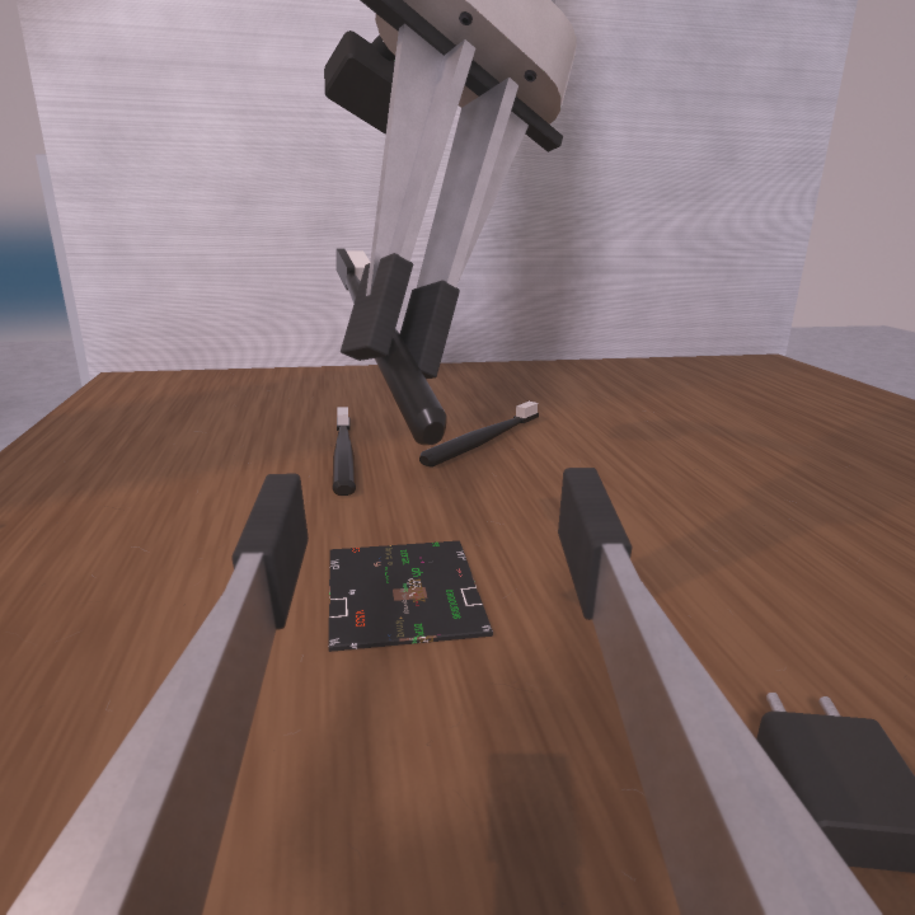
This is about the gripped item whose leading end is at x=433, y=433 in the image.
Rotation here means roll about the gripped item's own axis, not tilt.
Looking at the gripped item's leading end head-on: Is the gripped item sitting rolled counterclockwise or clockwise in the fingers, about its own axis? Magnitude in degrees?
counterclockwise, 29°
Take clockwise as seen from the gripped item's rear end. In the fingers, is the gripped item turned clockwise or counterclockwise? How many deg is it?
clockwise, 29°
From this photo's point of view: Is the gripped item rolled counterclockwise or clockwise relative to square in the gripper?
counterclockwise
